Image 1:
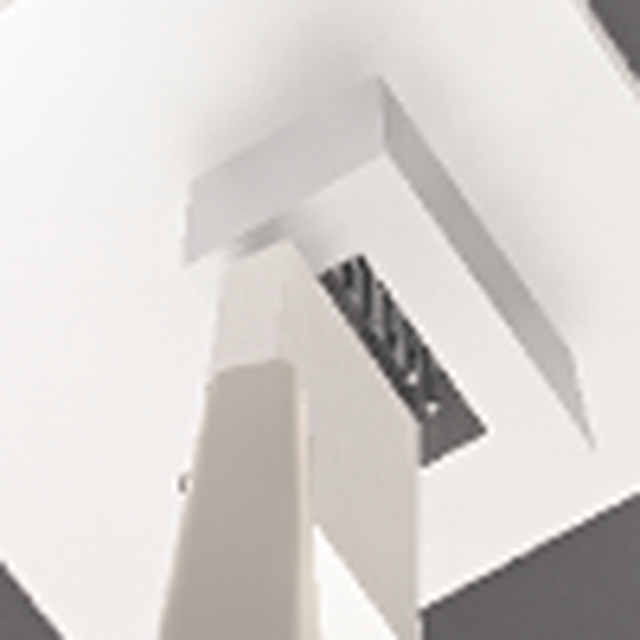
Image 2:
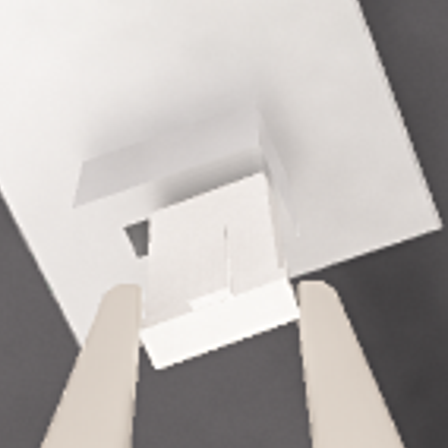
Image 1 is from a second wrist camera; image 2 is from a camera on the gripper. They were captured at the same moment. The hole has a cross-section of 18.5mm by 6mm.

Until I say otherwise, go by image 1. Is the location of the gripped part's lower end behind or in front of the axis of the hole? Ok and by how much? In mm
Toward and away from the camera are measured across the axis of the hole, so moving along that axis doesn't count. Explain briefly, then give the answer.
Image 1: leading end at (321, 345), hole at (391, 362)
Image 2: leading end at (213, 206), hole at (186, 223)
Let g be the gap along the axis, d the offset away from image 1's camera, and s the offset to the right in image 1
s ≈ -5.1 mm
In image 1 it looks -1.6 mm out along the axis: 0.57 g + 0.82 d + 0.02 s = -1.6
In image 2 it looks 3.9 mm across the axis (right is positive): -1.0 d - 0.09 s = 3.9
Solving: g = 2.3 mm, d = -3.4 mm
Answer: 3.4 mm in front
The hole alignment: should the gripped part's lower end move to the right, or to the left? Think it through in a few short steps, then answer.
Leading end at (321, 345), hole at (391, 362)
Gap along the axis ≈ 2.4 mm
Pushed straight in, it lands at (320, 326)
Its miss has a component of 68.4 px to the left
Scale that way ≈ 13.38 px/mm
Offset = 68.4 / 13.38 = 5.1 mm
Answer: Right
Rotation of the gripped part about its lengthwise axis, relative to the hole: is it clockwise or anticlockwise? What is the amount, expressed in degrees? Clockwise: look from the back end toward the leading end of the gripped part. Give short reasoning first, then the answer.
Across its leading end, its midline runs from (289, 361) to (353, 328)
Matched to the hole, that would run from (290, 362) to (353, 328)
So it's rolled about 0°
Answer: 0 degrees
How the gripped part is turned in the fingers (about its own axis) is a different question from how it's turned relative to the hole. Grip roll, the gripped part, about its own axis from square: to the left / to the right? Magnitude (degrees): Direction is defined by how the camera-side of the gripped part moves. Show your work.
Across its leading end, its midline runs from (289, 361) to (353, 328)
Square in the fingers, that would run from (284, 351) to (358, 339)
So it's rolled about 20° to the left
Answer: 20 degrees left
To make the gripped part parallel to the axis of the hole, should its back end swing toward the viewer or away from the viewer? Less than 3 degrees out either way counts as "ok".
ok
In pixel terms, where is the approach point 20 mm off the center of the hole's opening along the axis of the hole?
(407, 545)
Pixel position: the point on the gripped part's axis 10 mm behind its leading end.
(316, 428)
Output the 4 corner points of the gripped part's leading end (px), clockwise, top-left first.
(223, 268), (287, 233), (417, 420), (354, 453)
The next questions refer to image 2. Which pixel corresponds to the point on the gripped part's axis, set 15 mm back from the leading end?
(217, 268)
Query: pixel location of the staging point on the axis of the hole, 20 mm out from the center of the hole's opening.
(183, 315)
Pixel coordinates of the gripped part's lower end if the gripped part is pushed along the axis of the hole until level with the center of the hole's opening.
(213, 197)
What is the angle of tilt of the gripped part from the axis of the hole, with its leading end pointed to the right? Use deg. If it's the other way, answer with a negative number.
-2
